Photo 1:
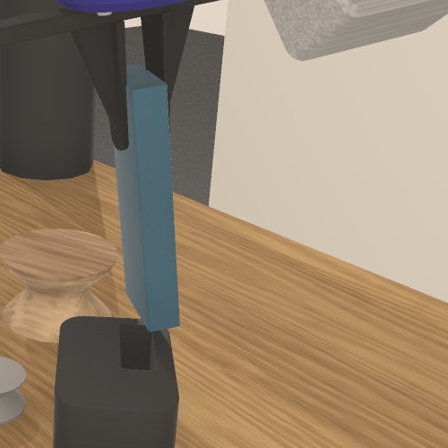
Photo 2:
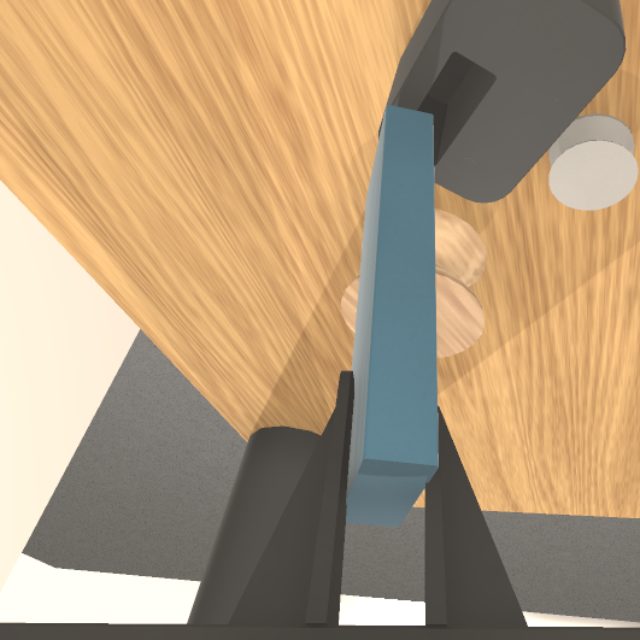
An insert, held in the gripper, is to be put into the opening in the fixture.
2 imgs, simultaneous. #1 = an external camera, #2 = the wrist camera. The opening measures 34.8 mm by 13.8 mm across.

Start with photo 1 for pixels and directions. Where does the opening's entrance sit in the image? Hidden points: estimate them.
(137, 346)

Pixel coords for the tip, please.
(151, 308)

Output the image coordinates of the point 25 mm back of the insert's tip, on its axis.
(148, 255)

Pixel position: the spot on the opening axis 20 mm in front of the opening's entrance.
(140, 302)

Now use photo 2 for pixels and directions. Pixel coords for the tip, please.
(397, 160)

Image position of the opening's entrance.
(443, 113)

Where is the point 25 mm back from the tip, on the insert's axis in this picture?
(395, 220)

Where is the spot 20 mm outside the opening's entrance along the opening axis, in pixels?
(435, 157)

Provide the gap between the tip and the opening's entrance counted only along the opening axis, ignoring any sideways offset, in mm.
9.8

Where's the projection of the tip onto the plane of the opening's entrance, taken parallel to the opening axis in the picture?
(402, 139)

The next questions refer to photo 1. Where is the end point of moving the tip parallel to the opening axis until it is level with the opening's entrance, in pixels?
(150, 329)

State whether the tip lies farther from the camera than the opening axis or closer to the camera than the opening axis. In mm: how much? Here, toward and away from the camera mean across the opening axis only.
14.7 mm farther

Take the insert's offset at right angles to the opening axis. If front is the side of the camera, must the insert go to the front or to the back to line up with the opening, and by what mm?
To the front, 14.7 mm.

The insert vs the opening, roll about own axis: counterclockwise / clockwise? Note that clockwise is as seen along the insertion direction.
Counterclockwise

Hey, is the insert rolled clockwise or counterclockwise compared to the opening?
Counterclockwise

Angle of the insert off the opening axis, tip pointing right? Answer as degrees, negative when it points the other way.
7

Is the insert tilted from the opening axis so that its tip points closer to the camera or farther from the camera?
Farther

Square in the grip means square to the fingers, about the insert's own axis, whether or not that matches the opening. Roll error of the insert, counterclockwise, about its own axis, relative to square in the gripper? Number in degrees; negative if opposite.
-13
